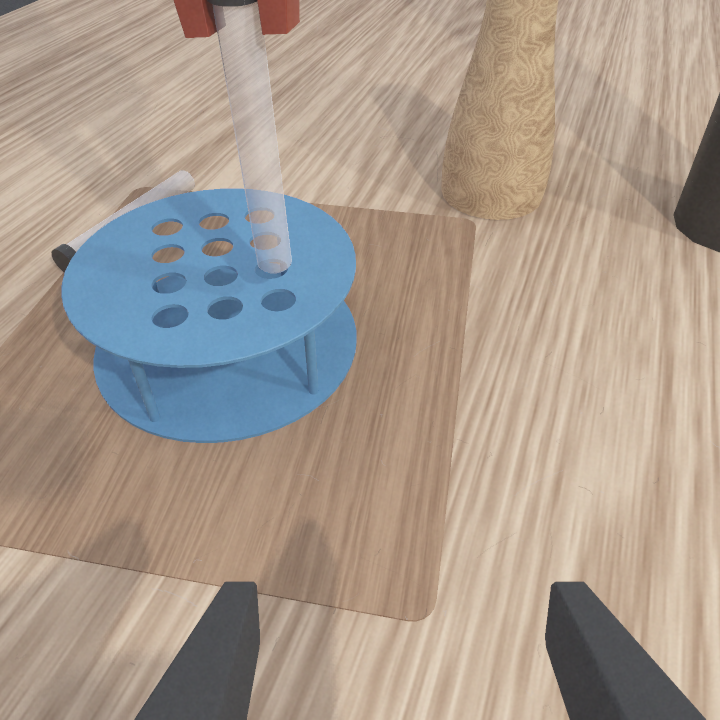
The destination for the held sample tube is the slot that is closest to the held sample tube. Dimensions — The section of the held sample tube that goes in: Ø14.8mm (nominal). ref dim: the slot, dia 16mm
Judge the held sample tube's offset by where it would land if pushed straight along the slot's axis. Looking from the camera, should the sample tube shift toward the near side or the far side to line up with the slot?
Near side
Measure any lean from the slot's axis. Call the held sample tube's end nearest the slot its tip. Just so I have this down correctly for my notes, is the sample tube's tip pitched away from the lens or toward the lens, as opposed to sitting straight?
Away
